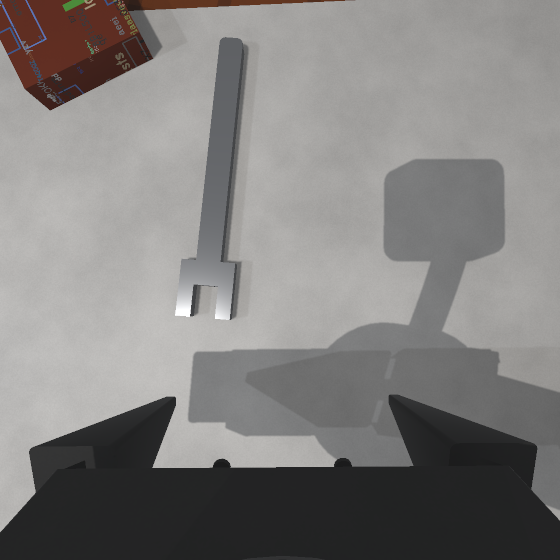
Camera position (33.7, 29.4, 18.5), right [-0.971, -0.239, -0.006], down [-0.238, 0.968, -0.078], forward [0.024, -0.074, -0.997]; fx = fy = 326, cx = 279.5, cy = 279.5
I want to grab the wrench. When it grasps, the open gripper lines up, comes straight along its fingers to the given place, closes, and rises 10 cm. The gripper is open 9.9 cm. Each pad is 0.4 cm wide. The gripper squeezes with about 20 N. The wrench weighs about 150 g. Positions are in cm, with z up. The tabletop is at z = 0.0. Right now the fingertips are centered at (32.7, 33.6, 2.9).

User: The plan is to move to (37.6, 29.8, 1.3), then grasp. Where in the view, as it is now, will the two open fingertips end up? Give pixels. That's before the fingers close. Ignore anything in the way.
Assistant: (114, 295) and (302, 293)

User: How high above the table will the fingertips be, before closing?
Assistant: 1.3 cm

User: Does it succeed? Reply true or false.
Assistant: false
